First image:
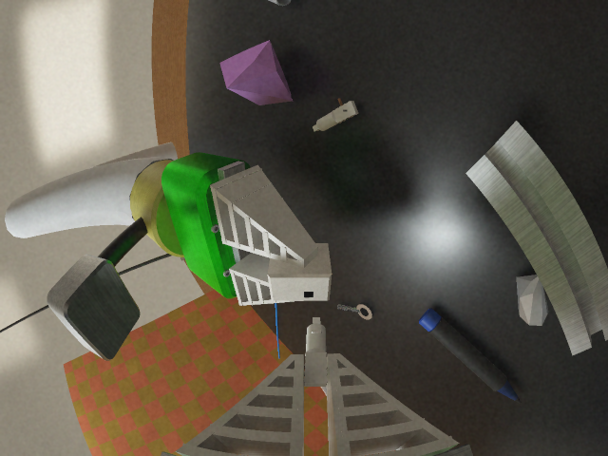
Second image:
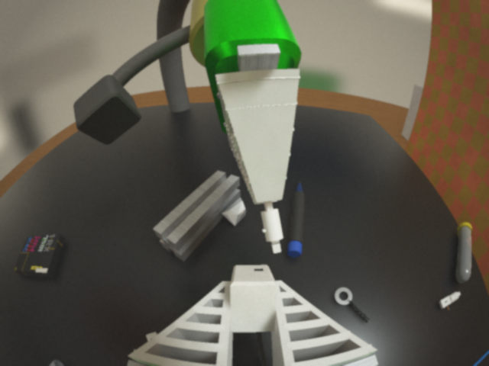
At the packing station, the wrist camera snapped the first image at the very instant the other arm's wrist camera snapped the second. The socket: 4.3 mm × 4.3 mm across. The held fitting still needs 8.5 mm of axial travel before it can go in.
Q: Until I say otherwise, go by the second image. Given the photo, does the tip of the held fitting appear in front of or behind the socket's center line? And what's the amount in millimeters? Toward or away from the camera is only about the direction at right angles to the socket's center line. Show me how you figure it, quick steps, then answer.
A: The second image: tip at (276, 251), socket at (258, 269)
The first image: tip at (316, 319), socket at (308, 294)
Let g be the gap along the axis, d the offset away from the second image's camera, and s the offset to the right in the second image
s ≈ 9.2 mm
In the second image it looks 9.4 mm out along the axis: 0.96 g + 0.28 d - 0.01 s = 9.4
In the first image it looks 3.5 mm across the axis (right is positive): 0.99 d - 0.14 s = 3.5
Solving: g = 8.5 mm, d = 4.8 mm
Answer: behind, 4.8 mm
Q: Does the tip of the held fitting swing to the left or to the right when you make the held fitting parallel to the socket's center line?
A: left
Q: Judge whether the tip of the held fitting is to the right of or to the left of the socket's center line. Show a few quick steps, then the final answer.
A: Tip at (276, 251), socket at (258, 269)
Gap along the axis ≈ 8.5 mm
Pushed straight in, it lands at (276, 267)
Its miss has a component of 18.1 px to the right
Scale that way ≈ 1.96 px/mm
Offset = 18.1 / 1.96 = 9.2 mm
Answer: right
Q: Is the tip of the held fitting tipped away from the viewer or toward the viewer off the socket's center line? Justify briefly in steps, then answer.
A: If it were straight, the held fitting would be seen about 79° from end-on
It's seen about 75° from end-on
Its back end leans 79 - 75 = 4° toward the viewer, so its tip points away from the viewer
Answer: away
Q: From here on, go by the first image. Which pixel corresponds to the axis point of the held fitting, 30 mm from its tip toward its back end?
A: (315, 368)
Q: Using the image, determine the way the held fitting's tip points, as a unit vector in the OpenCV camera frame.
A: [0.05, -0.38, 0.92]
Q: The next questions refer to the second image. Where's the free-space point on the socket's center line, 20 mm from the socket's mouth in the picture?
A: (258, 231)
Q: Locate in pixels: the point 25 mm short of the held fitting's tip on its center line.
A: (268, 205)
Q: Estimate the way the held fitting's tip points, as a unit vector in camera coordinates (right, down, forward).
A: [0.19, 0.98, -0.11]
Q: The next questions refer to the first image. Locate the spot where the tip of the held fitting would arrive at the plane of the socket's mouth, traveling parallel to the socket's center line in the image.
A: (315, 306)
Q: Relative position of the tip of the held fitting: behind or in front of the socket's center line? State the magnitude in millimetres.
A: behind, 9.9 mm
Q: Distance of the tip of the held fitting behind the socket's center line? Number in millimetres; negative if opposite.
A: +9.9
